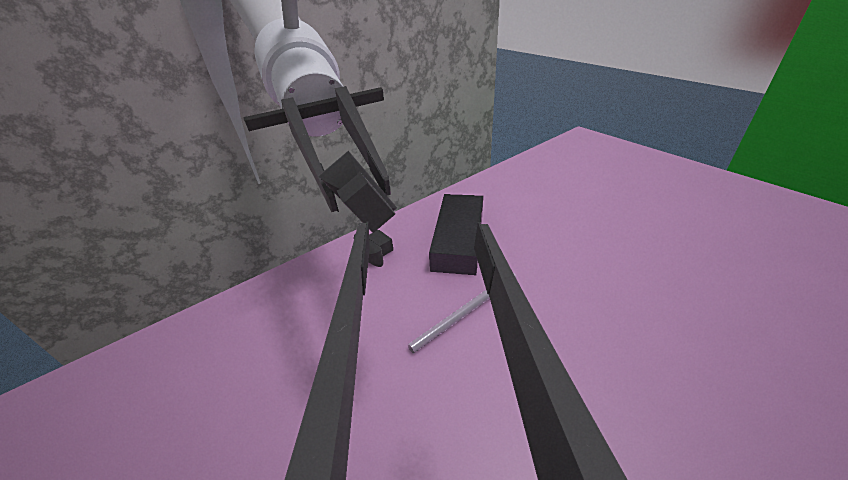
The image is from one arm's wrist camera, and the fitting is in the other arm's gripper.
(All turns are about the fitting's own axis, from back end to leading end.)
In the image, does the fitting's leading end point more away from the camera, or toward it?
Toward
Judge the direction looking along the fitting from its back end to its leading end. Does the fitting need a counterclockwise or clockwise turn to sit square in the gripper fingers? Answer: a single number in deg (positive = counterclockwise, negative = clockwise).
26
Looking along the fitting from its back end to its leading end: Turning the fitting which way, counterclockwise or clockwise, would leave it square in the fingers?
Counterclockwise
